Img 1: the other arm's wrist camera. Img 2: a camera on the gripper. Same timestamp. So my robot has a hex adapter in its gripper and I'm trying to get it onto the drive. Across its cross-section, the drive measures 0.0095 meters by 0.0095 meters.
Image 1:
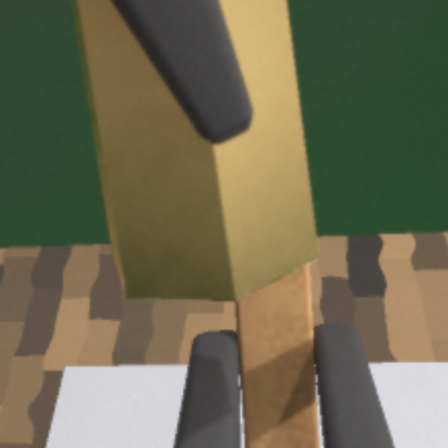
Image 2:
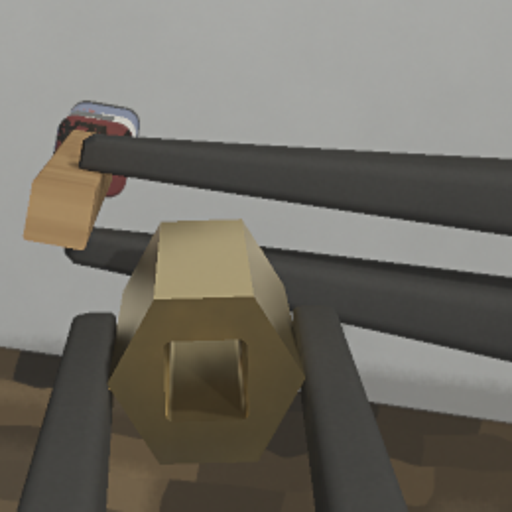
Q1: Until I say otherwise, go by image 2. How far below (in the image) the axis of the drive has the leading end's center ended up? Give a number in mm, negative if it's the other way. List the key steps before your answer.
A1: Leading end at x=203, y=287, drive at x=58, y=214
Gap along the axis ≈ 4.4 mm
Pushed straight on, it lands at x=203, y=280
Its miss has a component of 66.3 px toward the bottom of the picture
Scale that way ≈ 6.62 px/mm
Offset = 66.3 / 6.62 = 10.0 mm
So: 10.0
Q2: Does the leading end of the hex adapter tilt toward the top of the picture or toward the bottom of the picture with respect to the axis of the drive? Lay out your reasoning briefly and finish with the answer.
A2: Leading end at x=203, y=287
30 mm back along its center line: x=205, y=365
If it were straight, that would be at x=205, y=348
The difference has a component of 16.6 px toward the bottom of the picture
At about 8.07 px/mm, that's 16.6 / 8.07 = 2.1 mm
Its tail end leans asin(2.1 / 30) = 4° that way, so its leading end points toward the top of the picture
So: Up
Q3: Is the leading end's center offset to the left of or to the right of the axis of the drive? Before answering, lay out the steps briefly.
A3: Leading end at x=203, y=287, drive at x=58, y=214
Gap along the axis ≈ 4.4 mm
Pushed straight on, it lands at x=203, y=280
Its miss has a component of 144.1 px to the right
Scale that way ≈ 6.69 px/mm
Offset = 144.1 / 6.69 = 21.5 mm
So: Right
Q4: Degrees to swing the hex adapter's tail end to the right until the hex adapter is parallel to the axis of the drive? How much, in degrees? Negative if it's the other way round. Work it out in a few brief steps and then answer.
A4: Leading end at x=203, y=287
30 mm back along its center line: x=205, y=365
If it were straight, that would be at x=205, y=348
The difference has a component of 0.3 px to the right
At about 8.18 px/mm, that's 0.3 / 8.18 = 0.0 mm
Its tail end leans asin(0.0 / 30) = 0° that way
So: 0
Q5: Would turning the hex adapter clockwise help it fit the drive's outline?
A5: Yes.
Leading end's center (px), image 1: x=213, y=260
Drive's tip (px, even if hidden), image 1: x=267, y=221
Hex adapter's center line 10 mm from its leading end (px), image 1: x=200, y=172
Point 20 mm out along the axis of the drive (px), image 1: x=258, y=66
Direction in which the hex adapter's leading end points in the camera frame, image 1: [0.13, 0.97, 0.22]
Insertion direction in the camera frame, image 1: [0.06, 0.98, 0.21]
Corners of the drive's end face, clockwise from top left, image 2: x=33, y=177, x=95, y=188, x=84, y=250, x=22, y=239
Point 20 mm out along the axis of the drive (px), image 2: x=42, y=242
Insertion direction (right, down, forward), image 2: [0.00, -0.05, 1.00]
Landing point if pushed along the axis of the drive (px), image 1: x=216, y=298
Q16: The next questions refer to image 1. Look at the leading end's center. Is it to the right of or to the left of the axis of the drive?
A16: Left
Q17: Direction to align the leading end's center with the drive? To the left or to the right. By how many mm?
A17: 6.5 mm right
